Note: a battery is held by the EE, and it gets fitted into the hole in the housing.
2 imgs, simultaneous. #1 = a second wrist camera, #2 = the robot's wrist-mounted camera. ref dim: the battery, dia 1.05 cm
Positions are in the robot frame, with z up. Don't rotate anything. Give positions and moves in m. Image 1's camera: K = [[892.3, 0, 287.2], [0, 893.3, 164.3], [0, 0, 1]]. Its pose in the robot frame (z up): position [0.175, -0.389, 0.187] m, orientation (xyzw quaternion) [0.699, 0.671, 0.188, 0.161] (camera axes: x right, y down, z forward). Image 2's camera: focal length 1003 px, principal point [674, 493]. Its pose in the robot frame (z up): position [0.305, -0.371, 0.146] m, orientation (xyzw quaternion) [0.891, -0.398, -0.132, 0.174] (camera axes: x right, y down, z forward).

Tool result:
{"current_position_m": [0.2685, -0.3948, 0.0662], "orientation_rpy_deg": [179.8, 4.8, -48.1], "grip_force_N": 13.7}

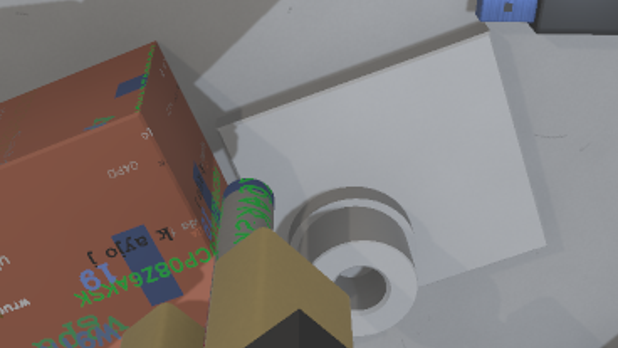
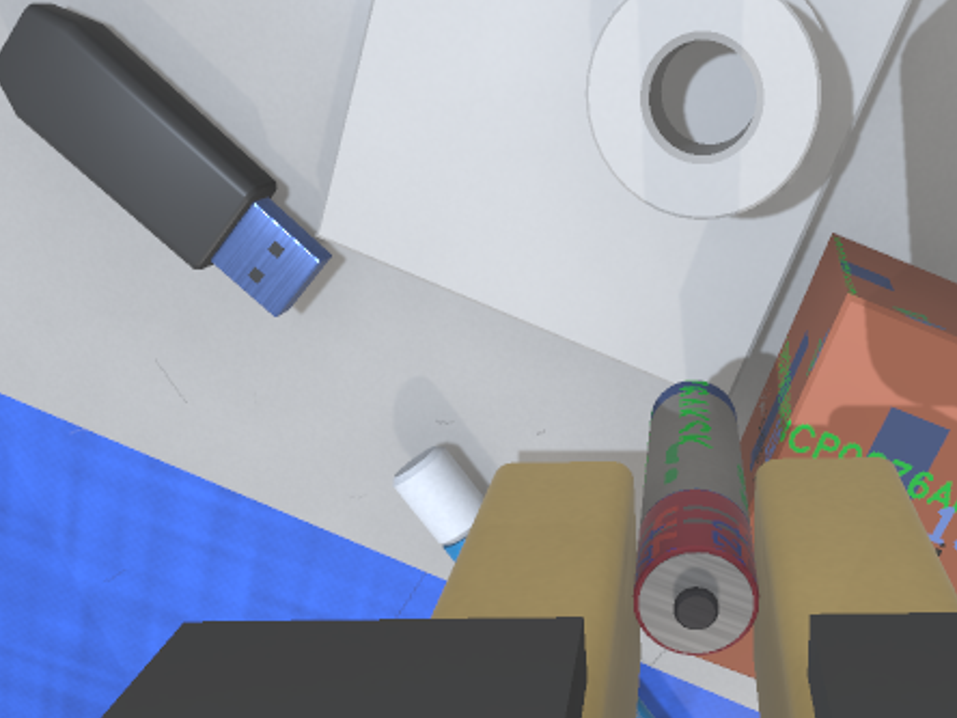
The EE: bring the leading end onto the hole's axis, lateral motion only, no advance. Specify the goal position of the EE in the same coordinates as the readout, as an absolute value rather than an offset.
[0.2962, -0.3714, 0.0662]
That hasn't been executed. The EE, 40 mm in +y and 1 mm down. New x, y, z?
[0.2685, -0.3548, 0.0652]
